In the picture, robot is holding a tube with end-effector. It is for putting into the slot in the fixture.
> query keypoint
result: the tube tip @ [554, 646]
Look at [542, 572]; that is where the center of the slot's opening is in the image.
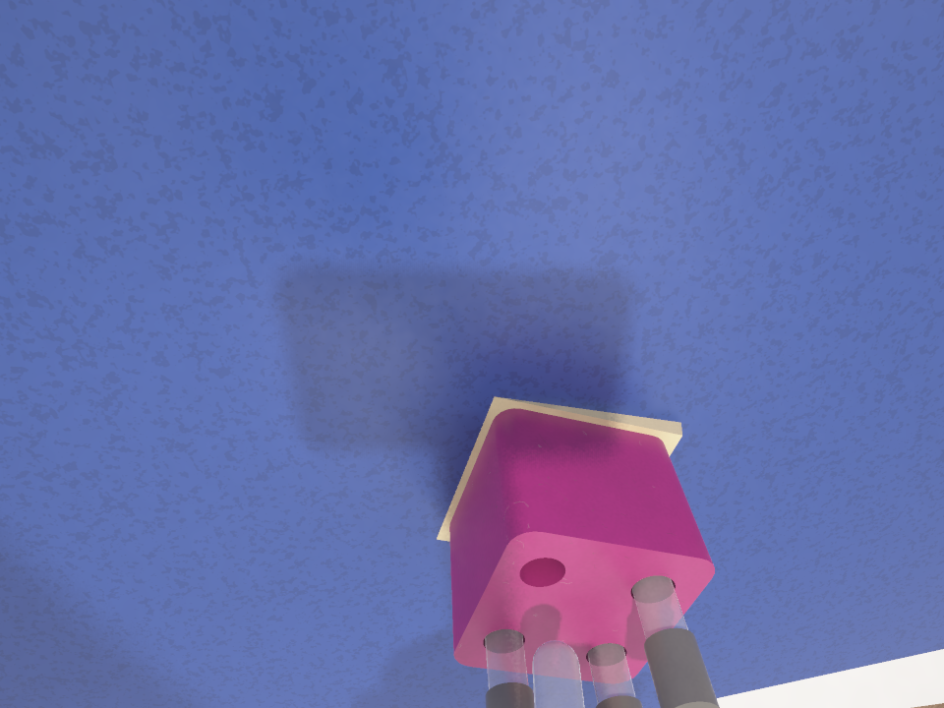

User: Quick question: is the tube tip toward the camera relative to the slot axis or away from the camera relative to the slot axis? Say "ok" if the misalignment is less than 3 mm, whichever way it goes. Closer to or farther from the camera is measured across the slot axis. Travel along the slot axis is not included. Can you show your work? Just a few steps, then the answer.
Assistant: Leading end at [554, 646], slot at [542, 572]
Gap along the axis ≈ 15.8 mm
Pushed straight in, it lands at [542, 574]
Its miss has a component of 1.9 px away from the camera
Scale that way ≈ 3.09 px/mm
Offset = 1.9 / 3.09 = 0.6 mm
So: ok
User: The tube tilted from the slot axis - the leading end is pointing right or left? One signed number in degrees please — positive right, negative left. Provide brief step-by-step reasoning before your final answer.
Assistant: Leading end at [554, 646]
10 mm back along its center line: [558, 695]
If it were straight, that would be at [562, 699]
The difference has a component of 3.7 px left
At about 5.82 px/mm, that's 3.7 / 5.82 = 0.6 mm
Its tail end leans asin(0.6 / 10) = 3° that way, so its leading end points right
So: 3
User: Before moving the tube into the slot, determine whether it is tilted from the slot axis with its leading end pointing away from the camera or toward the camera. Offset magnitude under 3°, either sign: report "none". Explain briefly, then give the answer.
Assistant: If it were straight, the tube would be seen about 59° from end-on
It's seen about 51° from end-on
Its tail end leans 59 - 51 = 8° toward the camera, so its leading end points away from the camera
So: away
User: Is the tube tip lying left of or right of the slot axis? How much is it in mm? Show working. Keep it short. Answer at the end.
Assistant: Leading end at [554, 646], slot at [542, 572]
Gap along the axis ≈ 15.8 mm
Pushed straight in, it lands at [542, 574]
Its miss has a component of 0.4 px left
Scale that way ≈ 4.95 px/mm
Offset = 0.4 / 4.95 = 0.1 mm
So: 0.1 mm left
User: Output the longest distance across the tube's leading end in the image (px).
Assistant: 21
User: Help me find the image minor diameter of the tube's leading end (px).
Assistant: 14
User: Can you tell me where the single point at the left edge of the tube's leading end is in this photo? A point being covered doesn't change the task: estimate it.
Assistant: [543, 647]
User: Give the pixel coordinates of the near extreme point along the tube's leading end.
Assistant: [553, 639]
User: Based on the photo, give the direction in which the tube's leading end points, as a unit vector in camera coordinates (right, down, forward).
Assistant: [0.04, -0.48, 0.88]
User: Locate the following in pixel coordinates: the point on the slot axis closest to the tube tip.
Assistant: [554, 644]
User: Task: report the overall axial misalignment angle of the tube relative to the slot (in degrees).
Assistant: 8
